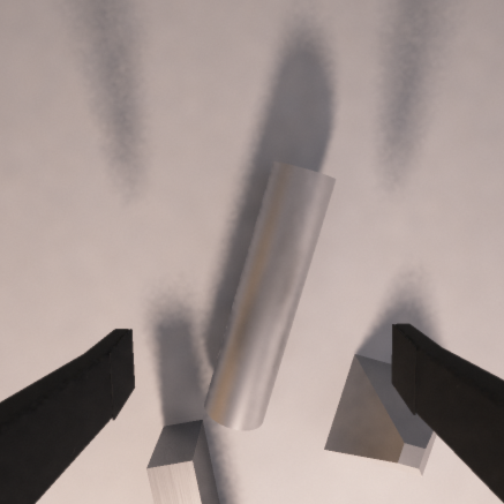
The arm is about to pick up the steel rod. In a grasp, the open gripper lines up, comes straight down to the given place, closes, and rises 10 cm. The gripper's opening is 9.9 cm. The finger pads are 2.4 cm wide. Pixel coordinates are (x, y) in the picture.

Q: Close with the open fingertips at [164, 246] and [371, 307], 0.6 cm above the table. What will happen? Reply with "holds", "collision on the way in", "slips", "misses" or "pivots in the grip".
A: holds
